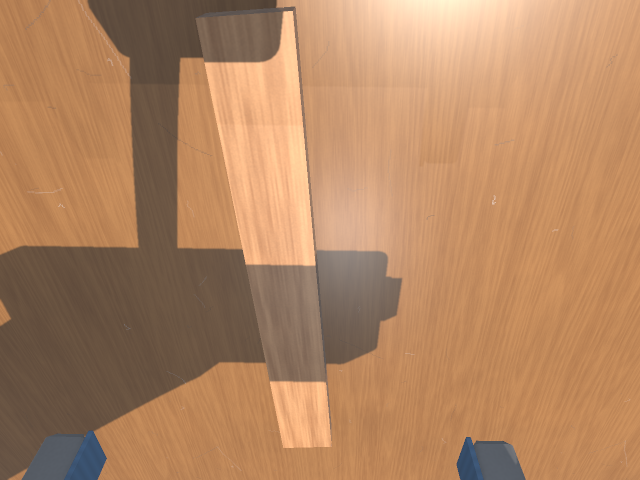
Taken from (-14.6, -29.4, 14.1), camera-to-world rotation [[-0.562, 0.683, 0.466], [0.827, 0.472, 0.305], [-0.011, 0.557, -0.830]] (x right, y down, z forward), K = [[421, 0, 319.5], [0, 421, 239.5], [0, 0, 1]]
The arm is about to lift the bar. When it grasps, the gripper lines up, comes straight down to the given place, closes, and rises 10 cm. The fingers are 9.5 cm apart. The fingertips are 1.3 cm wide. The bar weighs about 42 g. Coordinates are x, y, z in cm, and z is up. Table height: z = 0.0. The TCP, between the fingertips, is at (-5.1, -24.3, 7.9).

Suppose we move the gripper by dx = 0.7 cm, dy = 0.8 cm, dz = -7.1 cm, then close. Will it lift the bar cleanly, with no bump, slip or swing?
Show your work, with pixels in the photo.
Open fingertips: (190, 295) and (417, 298)
Their height above the table: 0.8 cm
Way in: clear.
The fingers overlap it by 0.5 cm from their tips.
Width at the pads: 2.7 cm
Once gripped, the pads press on it head-on.
Weight: about 42 g
Center of mass: (287, 294), 0.0 cm horizontally from the middle of where it's gripped
The pads can hold that.
Answer: Yes

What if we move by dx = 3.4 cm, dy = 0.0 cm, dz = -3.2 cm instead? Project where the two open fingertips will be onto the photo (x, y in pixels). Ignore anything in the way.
(109, 403) and (370, 408)

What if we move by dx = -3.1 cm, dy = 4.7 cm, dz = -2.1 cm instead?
(314, 381) and (627, 386)
